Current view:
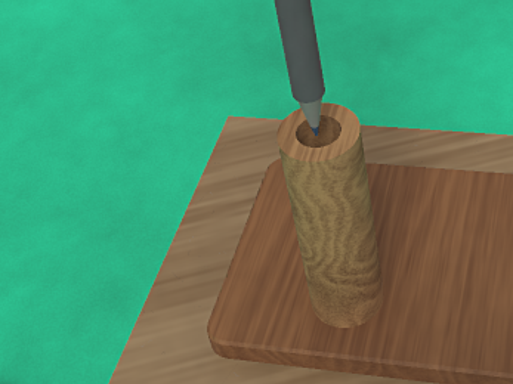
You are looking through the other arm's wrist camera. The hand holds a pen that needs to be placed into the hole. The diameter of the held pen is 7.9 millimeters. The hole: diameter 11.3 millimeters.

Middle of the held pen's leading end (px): (316, 134)
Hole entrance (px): (318, 131)
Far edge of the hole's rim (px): (315, 116)
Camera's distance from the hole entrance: 25.4 cm

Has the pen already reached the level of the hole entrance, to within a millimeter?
Yes
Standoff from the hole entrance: 0 mm
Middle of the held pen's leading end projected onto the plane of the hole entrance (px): (316, 135)

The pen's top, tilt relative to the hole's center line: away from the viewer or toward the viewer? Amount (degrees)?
0°

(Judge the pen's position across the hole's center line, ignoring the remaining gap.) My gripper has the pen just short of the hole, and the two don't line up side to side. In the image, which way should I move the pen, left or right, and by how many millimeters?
Right, 1 mm

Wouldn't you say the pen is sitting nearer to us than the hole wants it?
Yes
